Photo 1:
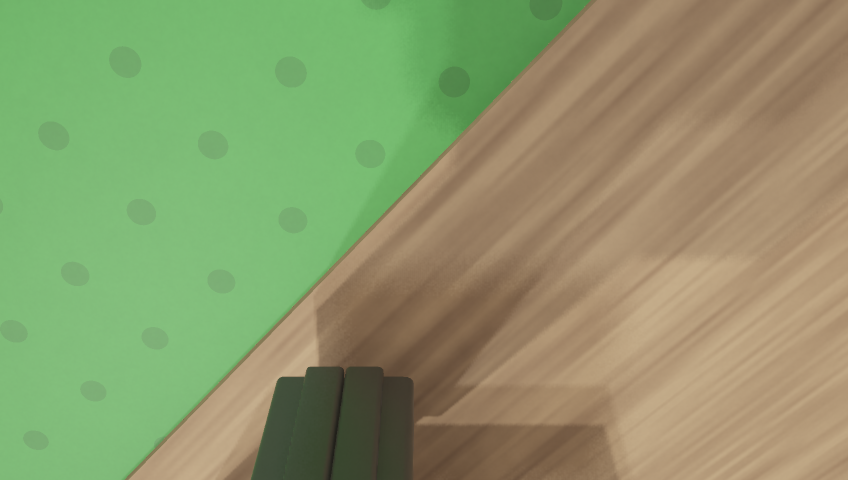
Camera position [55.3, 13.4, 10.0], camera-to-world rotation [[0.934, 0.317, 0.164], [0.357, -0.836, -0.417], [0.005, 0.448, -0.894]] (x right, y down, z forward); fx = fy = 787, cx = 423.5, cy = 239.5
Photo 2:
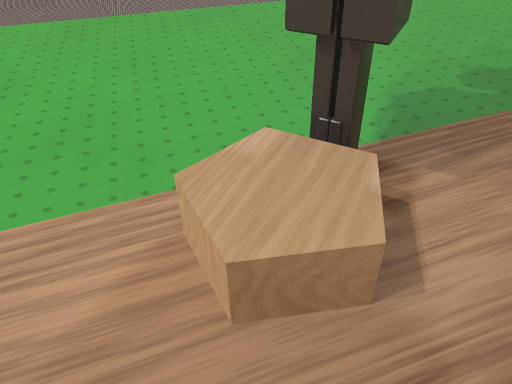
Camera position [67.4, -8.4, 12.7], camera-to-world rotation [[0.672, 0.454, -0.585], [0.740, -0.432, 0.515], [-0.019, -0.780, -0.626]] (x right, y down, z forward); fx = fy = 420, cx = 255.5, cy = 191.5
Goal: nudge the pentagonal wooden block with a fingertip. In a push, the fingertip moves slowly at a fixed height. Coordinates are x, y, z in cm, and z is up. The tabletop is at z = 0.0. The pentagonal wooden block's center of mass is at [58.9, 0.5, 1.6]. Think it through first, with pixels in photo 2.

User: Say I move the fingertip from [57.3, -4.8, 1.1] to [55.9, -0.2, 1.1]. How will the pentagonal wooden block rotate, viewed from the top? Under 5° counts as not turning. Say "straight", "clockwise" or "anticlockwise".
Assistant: Center of mass: [283, 216]
Path: [147, 271] to [222, 198]
Looking along the push, its line passes 3.1 cm left of the center of mass.
Pushing on the left turns it clockwise.
Answer: clockwise
